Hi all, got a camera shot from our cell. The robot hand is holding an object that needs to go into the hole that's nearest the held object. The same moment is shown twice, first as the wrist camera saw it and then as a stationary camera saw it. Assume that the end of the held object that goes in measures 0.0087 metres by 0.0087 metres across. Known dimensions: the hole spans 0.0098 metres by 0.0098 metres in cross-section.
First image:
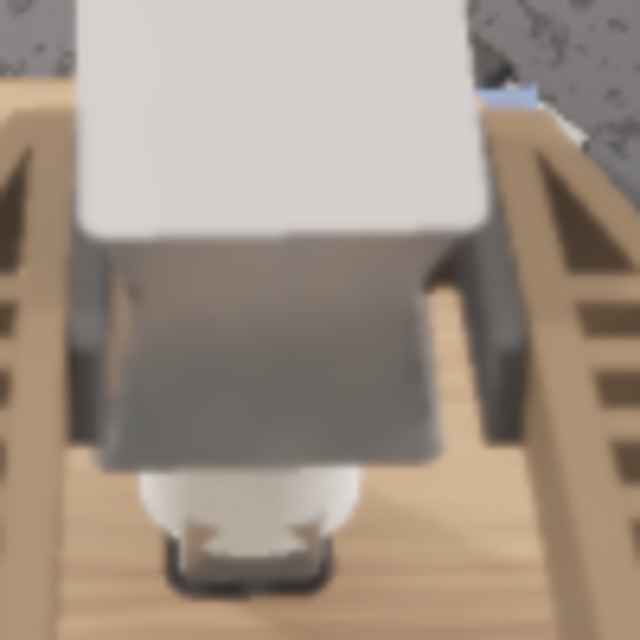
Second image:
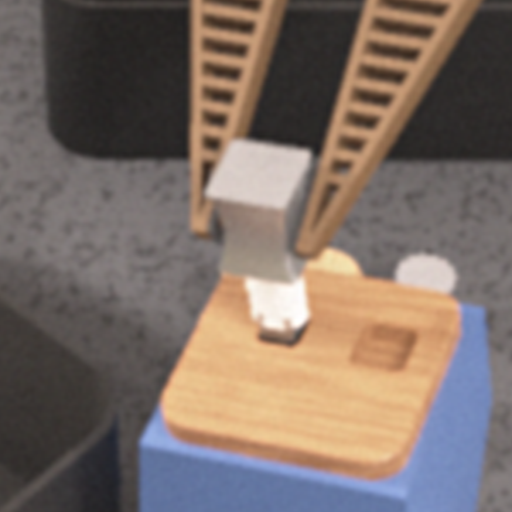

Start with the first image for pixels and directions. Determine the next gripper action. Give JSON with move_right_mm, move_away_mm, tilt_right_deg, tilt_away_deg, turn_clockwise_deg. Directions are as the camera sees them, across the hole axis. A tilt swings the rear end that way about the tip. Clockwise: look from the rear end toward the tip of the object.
{"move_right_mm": 0.0, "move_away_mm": 0.0, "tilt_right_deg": 0, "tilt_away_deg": 0, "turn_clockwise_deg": 0}
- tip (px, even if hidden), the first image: [247, 517]
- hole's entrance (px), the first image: [246, 519]
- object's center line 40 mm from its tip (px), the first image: [268, 171]
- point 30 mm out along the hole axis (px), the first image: [262, 274]
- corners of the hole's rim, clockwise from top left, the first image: [165, 450], [320, 446], [330, 591], [170, 596]
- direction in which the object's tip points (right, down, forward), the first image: [0.00, 0.62, 0.78]
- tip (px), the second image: [282, 327]
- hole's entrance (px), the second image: [283, 329]
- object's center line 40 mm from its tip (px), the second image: [263, 204]
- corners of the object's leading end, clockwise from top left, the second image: [272, 312], [305, 318], [293, 343], [260, 337]
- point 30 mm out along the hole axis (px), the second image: [268, 237]
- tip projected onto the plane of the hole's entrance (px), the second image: [282, 329]
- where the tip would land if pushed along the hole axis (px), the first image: [247, 520]
